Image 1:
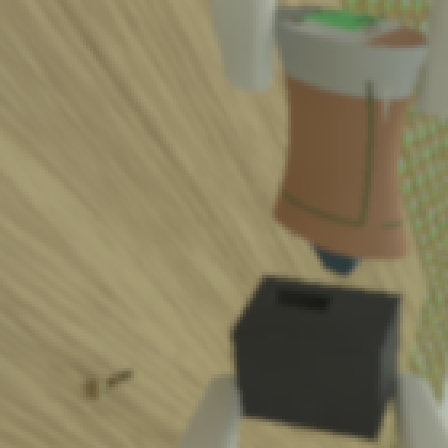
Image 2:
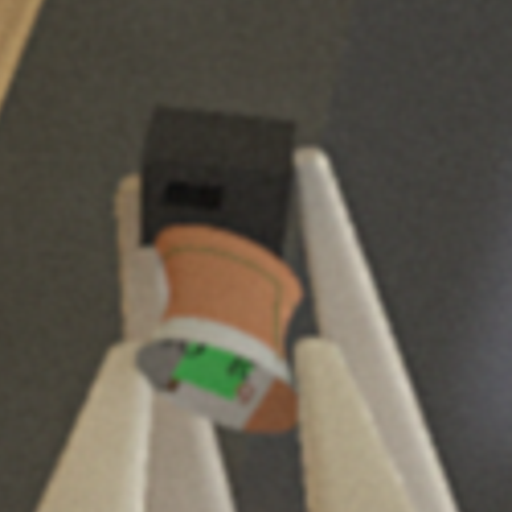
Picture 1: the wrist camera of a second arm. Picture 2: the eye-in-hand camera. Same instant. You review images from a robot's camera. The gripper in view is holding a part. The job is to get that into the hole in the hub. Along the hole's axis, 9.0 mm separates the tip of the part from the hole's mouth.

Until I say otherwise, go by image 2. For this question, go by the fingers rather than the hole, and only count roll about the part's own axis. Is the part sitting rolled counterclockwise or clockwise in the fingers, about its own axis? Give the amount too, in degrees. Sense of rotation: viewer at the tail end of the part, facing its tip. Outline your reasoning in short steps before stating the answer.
Across its tip, its midline runs from x=218, y=241 to x=242, y=252
Square in the fingers, that would run from x=217, y=246 to x=244, y=246
So it's rolled about 27° clockwise
Answer: Clockwise, 27°
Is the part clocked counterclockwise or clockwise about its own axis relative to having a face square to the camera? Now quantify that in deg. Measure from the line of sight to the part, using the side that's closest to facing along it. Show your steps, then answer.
Across its tip, its midline runs from x=218, y=241 to x=242, y=252
Square to the camera, that would run from x=217, y=245 to x=244, y=247
So it's rolled about 23° clockwise
Answer: Clockwise, 23°
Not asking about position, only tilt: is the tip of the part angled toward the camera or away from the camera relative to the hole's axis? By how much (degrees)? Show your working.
If it were straight, the part would be seen about 32° from end-on
It's seen about 30° from end-on
Its tail end leans 32 - 30 = 2° toward the camera, so its tip points away from the camera
Answer: Away, 2°
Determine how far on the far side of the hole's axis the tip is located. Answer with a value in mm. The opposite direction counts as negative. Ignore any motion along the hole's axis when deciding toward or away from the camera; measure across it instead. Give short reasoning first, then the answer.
Image 2: tip at x=230, y=246, hole at x=191, y=195
Image 1: tip at x=337, y=271, hole at x=300, y=299
Let g be the gap along the axis, d the offset away from image 2's camera, and s the offset to the right in image 2
s ≈ 7.5 mm
In image 2 it looks 6.6 mm out along the axis: 0.5 g + 0.87 d - 0.04 s = 6.6
In image 1 it looks 4.2 mm out along the axis: 0.82 g - 0.54 d - 0.21 s = 4.2
Solving: g = 8.9 mm, d = 2.8 mm
Answer: 2.8
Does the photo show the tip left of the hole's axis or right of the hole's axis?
Right
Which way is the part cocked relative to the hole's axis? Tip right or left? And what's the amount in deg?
Left, 1°
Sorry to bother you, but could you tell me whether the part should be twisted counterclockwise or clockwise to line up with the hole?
Counterclockwise
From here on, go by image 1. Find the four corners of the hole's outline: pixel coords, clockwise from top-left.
x=276, y=287, x=332, y=296, x=325, y=312, x=267, y=303
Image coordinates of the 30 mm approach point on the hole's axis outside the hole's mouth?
x=293, y=128
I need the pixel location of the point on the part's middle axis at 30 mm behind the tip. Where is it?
x=344, y=76
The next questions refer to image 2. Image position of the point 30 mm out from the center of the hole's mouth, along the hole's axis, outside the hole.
x=172, y=301
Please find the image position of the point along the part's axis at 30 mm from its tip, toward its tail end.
x=222, y=358
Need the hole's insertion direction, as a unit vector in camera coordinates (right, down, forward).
[0.06, -0.63, 0.78]
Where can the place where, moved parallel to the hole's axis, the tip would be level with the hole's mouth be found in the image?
x=234, y=217
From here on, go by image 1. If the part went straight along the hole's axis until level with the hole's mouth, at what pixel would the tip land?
x=337, y=317
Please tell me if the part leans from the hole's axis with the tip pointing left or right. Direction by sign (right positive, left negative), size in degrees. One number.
-2
